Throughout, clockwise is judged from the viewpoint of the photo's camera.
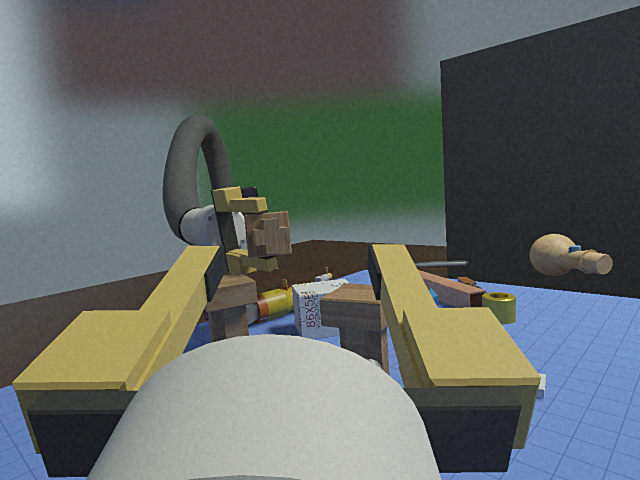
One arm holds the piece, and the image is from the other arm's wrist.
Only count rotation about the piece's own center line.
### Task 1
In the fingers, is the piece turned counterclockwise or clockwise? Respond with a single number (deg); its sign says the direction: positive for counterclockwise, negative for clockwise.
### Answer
-6

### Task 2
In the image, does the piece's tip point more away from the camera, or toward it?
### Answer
Toward
